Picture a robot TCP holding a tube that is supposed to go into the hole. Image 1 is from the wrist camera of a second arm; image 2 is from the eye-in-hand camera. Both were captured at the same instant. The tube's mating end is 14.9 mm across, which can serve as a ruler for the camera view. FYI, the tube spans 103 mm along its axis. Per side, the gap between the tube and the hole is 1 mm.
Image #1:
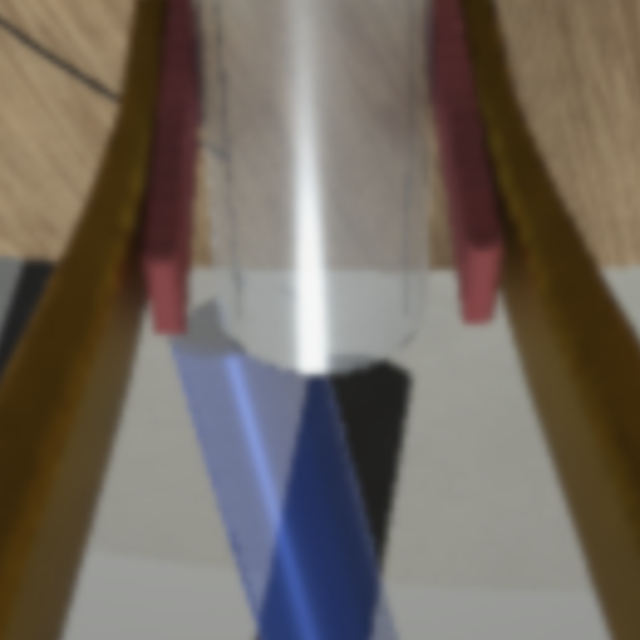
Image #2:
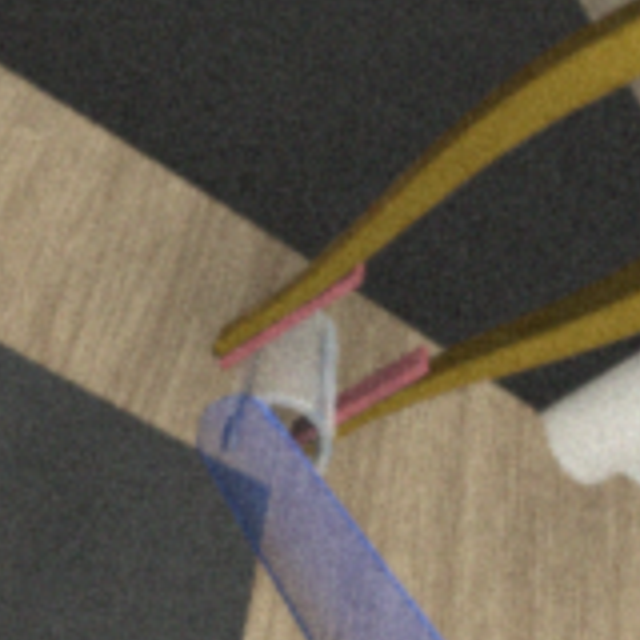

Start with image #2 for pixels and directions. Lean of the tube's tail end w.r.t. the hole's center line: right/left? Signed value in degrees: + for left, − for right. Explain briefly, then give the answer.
Leading end at x=234, y=430
50 mm back along its center line: x=327, y=573
If it were straight, that would be at x=199, y=593
The difference has a component of 122.8 px right
At about 7.0 px/mm, that's 122.8 / 7.0 = 17.5 mm
Its tail end leans asin(17.5 / 50) = 20° that way, so its leading end points left
Answer: -20
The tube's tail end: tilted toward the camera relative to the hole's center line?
yes
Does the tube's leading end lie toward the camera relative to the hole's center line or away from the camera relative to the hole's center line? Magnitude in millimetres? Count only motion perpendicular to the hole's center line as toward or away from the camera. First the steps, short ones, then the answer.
Image #2: leading end at x=234, y=430, hole at x=276, y=445
Image #1: leading end at x=238, y=315, hole at x=322, y=303
Let g be the gap along the axis, d the offset away from image #2's camera, and s the offset to the right in image #2
s ≈ -8.3 mm
In image #2 it looks -1.7 mm out along the axis: 0.48 g + 0.88 d + 0.04 s = -1.7
In image #1 it looks 1.1 mm out along the axis: 0.74 g - 0.5 d + 0.46 s = 1.1
Solving: g = 4.1 mm, d = -3.8 mm
Answer: toward, 3.8 mm
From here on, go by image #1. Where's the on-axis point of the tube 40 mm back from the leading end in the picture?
x=321, y=612
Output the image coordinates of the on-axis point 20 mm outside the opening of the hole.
x=326, y=433
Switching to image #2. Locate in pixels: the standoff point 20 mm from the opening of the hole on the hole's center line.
x=269, y=501
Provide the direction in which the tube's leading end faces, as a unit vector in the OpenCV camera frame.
[-0.40, -0.45, 0.80]
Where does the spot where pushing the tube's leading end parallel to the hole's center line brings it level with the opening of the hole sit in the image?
x=236, y=419
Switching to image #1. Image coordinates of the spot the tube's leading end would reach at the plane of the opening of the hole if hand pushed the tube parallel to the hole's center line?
x=236, y=287
